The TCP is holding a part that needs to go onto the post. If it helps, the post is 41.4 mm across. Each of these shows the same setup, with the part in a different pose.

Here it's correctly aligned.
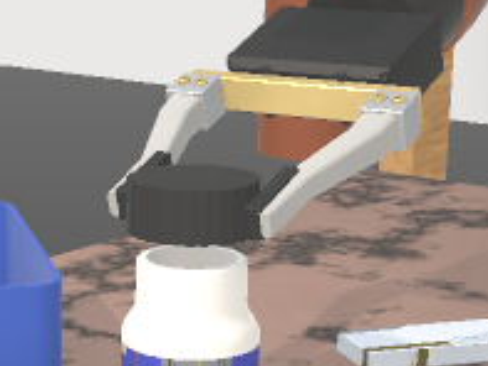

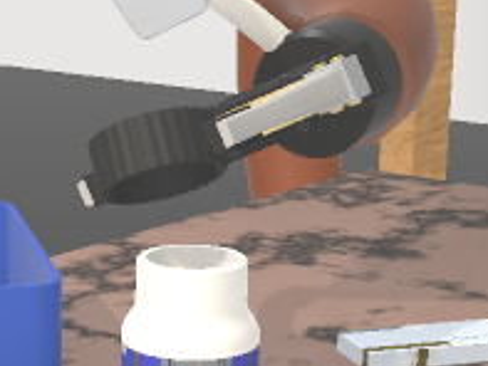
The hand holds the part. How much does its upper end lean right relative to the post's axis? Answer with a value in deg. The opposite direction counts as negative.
-14
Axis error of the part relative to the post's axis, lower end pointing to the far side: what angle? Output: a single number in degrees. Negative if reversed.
-28
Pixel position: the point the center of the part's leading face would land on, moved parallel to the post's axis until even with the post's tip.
[162, 252]
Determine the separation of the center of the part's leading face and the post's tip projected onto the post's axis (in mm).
27

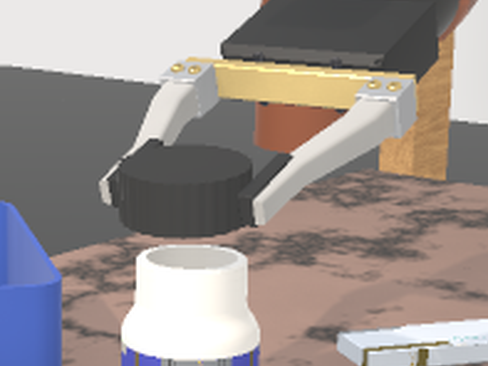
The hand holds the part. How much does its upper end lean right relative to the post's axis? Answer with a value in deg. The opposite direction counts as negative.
-2
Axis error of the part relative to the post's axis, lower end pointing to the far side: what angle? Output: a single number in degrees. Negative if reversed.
6
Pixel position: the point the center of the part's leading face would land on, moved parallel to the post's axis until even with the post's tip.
[184, 259]
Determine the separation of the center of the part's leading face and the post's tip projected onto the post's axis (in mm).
16

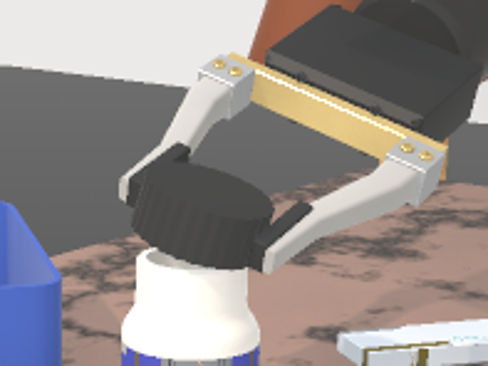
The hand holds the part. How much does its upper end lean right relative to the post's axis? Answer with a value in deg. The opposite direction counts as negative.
16
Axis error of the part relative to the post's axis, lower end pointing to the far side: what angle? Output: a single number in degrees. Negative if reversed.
8
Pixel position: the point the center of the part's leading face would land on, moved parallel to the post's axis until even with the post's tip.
[193, 259]
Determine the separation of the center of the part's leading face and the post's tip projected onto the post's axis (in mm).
8

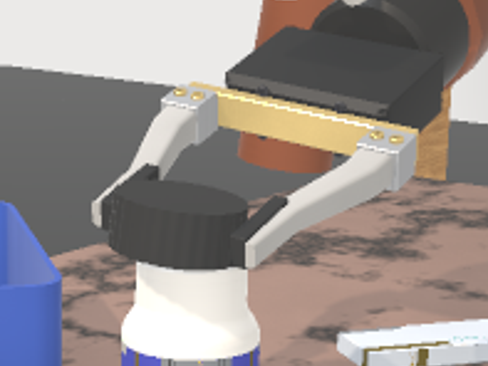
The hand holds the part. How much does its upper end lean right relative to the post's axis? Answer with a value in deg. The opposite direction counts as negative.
7
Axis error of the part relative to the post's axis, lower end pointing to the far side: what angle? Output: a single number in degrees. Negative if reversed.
1
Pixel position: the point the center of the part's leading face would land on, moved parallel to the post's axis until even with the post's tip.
[174, 266]
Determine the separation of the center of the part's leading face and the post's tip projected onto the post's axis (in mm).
6

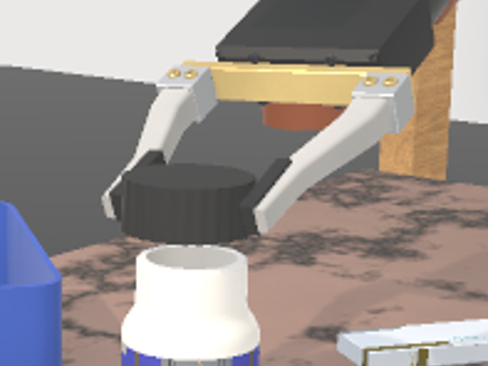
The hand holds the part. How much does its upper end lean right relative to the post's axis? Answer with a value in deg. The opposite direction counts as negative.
0
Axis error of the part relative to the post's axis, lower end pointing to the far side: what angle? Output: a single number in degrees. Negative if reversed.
-1
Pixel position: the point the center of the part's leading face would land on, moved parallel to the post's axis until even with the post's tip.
[186, 258]
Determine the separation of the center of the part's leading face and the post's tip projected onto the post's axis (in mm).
11
